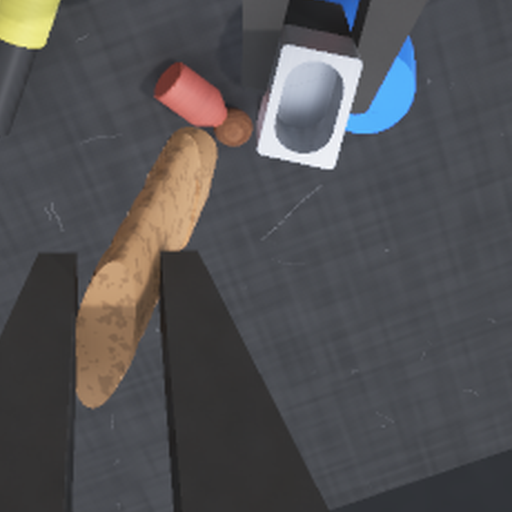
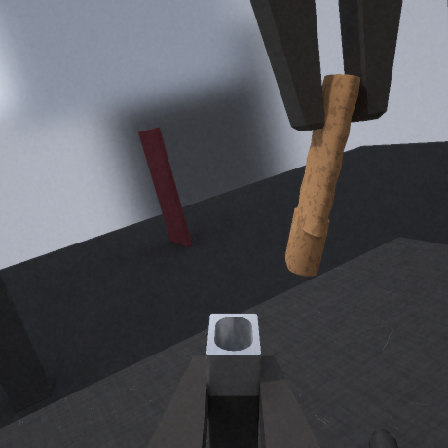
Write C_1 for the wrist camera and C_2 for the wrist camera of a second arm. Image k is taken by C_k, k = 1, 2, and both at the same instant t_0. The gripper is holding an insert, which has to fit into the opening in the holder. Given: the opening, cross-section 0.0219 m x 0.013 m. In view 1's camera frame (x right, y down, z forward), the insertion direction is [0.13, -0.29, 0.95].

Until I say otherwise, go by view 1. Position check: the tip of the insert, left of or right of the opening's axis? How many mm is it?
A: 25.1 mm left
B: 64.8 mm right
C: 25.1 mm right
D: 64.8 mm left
A
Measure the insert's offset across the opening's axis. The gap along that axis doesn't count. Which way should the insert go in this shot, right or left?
It should go right.
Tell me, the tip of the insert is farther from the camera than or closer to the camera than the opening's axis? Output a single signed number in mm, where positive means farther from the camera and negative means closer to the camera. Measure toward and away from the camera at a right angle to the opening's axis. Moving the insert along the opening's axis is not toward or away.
5.7
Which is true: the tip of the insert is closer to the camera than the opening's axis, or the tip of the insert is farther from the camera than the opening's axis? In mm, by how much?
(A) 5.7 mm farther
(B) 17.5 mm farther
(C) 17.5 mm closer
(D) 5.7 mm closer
A
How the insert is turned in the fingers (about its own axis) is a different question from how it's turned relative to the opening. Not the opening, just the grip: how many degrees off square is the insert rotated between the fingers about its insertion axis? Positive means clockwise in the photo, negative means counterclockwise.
11°
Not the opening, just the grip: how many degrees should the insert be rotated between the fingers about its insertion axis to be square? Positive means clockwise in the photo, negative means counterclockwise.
-11°
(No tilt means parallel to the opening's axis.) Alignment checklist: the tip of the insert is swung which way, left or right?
right
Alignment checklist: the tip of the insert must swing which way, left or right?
left
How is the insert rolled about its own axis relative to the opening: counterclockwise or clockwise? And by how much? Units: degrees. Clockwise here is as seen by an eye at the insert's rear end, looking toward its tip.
0 deg
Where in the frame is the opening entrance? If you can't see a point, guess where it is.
[308, 108]
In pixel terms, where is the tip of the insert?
[188, 167]
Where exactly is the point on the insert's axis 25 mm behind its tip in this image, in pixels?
[159, 225]
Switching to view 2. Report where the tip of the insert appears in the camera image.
[300, 266]
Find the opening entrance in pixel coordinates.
[233, 332]
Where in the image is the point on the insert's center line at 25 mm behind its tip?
[316, 195]
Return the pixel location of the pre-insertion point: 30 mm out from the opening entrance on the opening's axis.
[233, 251]
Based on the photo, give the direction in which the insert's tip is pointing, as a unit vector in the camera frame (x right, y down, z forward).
[-0.14, 0.92, 0.37]
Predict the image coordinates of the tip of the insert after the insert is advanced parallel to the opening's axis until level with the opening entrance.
[297, 316]
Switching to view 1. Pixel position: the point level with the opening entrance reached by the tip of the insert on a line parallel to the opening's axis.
[194, 130]
